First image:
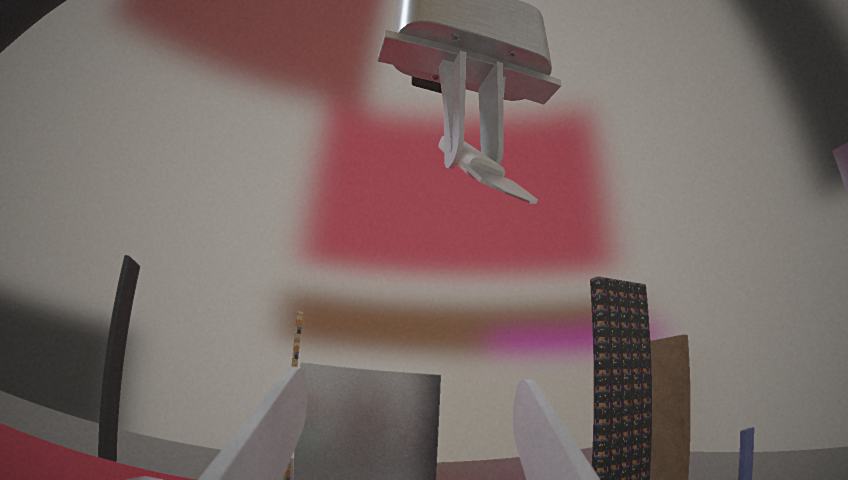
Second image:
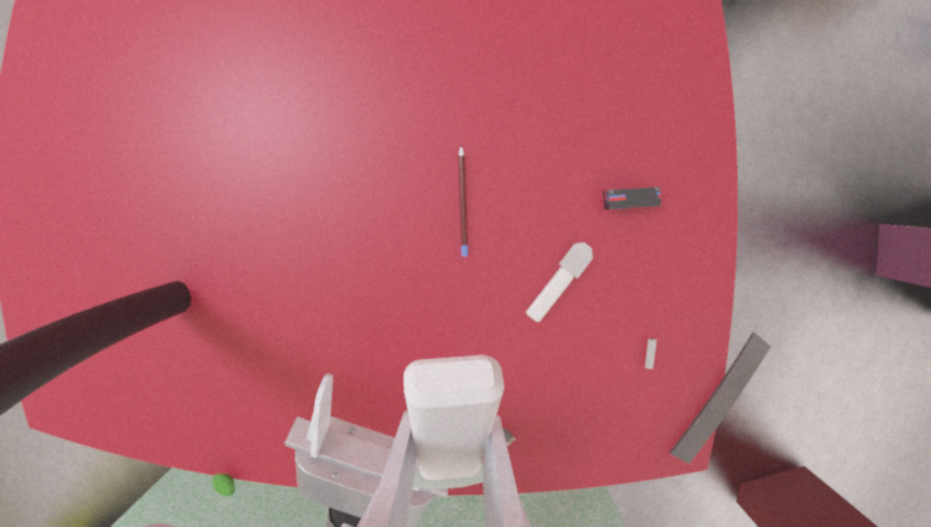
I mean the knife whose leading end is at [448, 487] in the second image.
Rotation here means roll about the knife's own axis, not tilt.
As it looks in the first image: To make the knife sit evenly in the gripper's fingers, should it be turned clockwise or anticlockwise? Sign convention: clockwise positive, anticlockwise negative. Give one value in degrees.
-8

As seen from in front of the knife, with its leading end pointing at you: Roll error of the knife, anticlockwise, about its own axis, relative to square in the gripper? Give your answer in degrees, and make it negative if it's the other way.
-8

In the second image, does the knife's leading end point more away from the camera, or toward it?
away
